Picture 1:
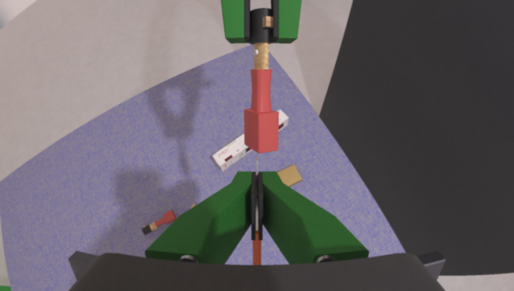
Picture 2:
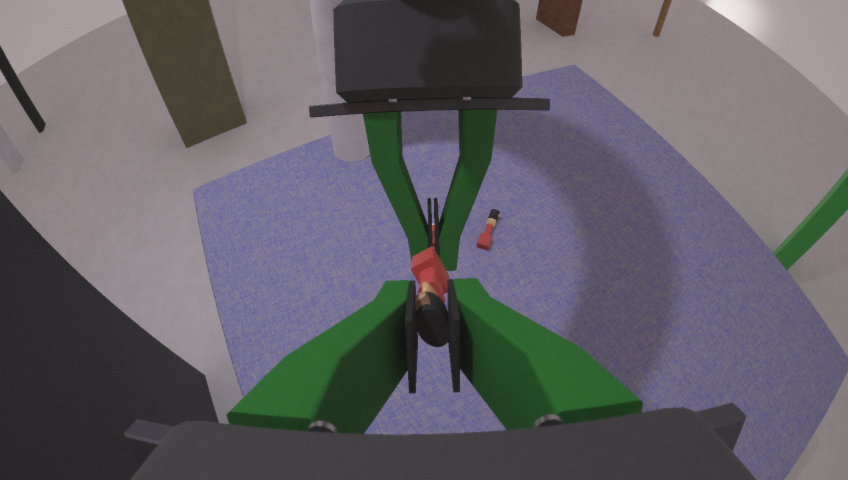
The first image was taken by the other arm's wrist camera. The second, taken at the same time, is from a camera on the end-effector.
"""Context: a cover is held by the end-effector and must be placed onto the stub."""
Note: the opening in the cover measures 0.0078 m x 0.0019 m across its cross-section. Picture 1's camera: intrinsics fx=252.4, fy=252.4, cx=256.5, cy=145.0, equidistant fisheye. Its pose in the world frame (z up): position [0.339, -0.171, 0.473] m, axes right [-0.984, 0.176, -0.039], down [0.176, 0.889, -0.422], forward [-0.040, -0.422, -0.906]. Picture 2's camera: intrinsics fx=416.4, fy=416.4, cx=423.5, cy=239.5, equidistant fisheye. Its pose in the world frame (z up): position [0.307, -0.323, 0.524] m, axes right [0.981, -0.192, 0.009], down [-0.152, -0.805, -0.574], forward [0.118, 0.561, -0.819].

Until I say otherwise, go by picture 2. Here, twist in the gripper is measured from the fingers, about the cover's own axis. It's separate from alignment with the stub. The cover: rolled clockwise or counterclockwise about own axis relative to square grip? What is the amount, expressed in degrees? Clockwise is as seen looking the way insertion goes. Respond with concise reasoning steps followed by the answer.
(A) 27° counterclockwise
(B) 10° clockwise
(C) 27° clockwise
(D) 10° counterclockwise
Across its leading end, its midline runs from (420, 272) to (441, 261)
Square in the fingers, that would run from (419, 267) to (442, 266)
So it's rolled about 27° counterclockwise
Answer: A
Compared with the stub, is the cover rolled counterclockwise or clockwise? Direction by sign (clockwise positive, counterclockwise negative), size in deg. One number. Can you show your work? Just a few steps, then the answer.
Across its leading end, its midline runs from (420, 272) to (441, 261)
Matched to the stub, that would run from (419, 267) to (442, 266)
So it's rolled about 27° counterclockwise
Answer: -27
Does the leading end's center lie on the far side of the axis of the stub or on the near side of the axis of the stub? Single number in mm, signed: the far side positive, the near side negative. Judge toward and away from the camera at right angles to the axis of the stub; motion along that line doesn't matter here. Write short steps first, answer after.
Picture 2: leading end at (430, 266), stub at (435, 276)
Picture 1: leading end at (260, 147), stub at (256, 158)
Let g be the gap along the axis, d the offset away from picture 2's camera, and s the offset to the right in picture 2
s ≈ -1.8 mm
In picture 2 it looks -4.7 mm out along the axis: 0.31 g + 0.95 d + 0.01 s = -4.7
In picture 1 it looks 5.8 mm out along the axis: 0.94 g + 0.34 d - 0.01 s = 5.8
Solving: g = 9.0 mm, d = -7.9 mm
Answer: -7.9
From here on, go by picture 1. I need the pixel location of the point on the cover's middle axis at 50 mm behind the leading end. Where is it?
(260, 47)
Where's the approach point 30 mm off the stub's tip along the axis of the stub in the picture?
(256, 104)
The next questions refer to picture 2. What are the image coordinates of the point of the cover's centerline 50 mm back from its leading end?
(432, 306)
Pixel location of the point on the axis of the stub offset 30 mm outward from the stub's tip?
(436, 297)
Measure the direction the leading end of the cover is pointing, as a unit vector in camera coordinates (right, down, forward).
[0.01, -0.23, 0.97]
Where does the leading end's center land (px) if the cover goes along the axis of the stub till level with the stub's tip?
(430, 261)
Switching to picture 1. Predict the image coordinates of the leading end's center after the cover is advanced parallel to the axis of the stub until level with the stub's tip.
(260, 163)
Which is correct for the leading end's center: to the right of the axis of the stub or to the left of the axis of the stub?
right
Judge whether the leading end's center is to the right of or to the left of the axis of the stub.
right
